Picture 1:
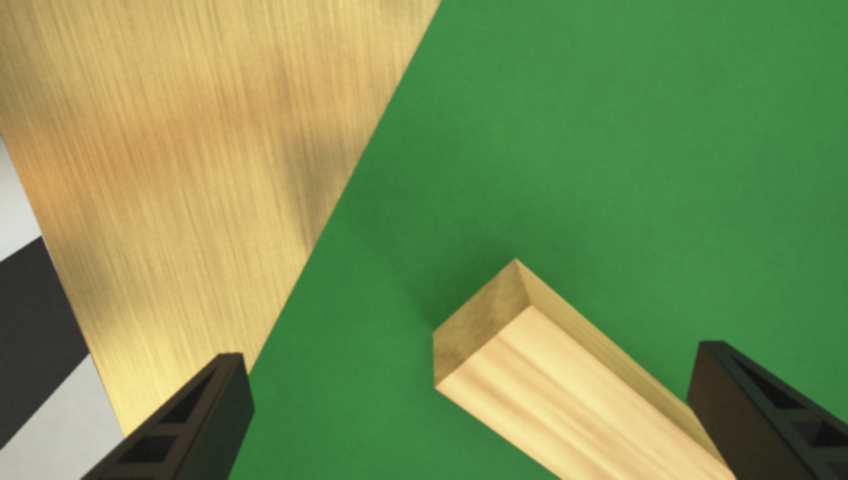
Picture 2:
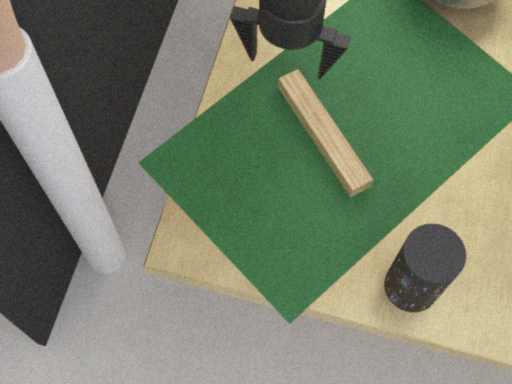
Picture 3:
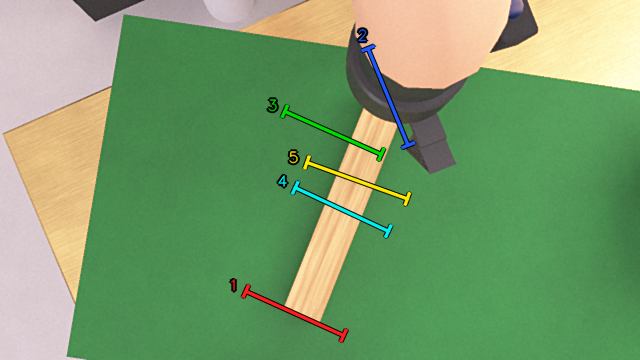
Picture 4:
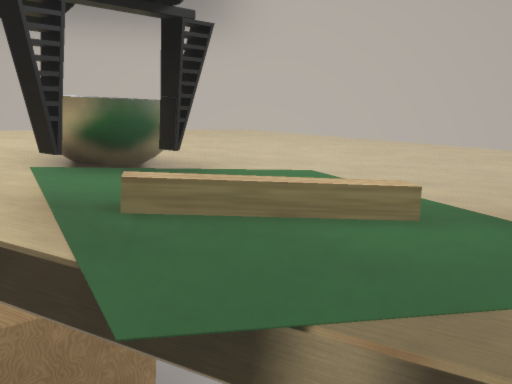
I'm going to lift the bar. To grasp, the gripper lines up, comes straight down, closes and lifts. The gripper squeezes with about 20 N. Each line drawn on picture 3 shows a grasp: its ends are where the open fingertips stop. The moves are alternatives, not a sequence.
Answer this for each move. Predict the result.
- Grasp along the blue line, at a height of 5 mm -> It slips out as the fingers close.
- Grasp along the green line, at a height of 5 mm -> A finger hits the bar on the way in.
